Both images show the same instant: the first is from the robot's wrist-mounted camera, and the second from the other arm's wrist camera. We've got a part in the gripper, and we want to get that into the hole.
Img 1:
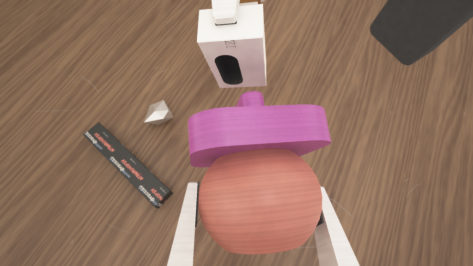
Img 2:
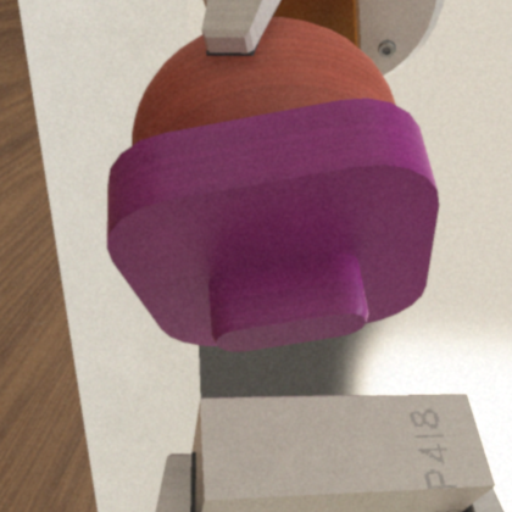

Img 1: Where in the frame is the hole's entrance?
(229, 71)
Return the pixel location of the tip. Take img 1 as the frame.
(246, 103)
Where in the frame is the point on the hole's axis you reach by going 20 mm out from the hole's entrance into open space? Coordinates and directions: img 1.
(228, 108)
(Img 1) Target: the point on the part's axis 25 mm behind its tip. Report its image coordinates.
(252, 153)
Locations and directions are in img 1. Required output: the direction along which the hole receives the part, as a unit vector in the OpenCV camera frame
[0.02, -0.97, 0.25]
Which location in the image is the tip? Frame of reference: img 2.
(290, 333)
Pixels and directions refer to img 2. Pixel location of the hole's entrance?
(296, 440)
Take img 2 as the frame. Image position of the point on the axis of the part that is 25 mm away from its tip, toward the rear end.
(275, 223)
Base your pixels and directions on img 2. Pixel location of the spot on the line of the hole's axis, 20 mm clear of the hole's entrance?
(284, 346)
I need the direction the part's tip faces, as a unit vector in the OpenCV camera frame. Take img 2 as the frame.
[0.11, 0.89, -0.45]
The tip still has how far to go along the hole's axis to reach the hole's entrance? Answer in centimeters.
1.7 cm
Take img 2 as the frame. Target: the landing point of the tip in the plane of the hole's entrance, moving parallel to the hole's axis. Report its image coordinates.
(303, 419)
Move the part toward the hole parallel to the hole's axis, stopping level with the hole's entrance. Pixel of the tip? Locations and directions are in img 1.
(247, 71)
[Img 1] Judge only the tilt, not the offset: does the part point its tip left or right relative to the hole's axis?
left
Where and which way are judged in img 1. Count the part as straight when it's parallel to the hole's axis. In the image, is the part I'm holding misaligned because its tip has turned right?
No
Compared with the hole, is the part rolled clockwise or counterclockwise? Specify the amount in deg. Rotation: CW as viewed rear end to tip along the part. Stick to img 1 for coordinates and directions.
18 degrees clockwise
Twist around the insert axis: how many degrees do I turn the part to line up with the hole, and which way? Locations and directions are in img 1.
18°, counterclockwise
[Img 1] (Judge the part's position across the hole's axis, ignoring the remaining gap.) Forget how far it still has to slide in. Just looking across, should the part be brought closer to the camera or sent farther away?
farther away
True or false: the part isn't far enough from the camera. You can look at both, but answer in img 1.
True
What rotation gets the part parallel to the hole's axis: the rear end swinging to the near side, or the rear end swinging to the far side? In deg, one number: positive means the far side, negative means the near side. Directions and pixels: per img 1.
0
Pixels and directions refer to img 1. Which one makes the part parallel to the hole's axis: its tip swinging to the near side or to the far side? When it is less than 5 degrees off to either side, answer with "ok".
ok
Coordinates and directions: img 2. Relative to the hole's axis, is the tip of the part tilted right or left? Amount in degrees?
0 degrees
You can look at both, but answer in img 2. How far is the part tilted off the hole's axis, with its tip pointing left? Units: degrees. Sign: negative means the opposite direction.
0
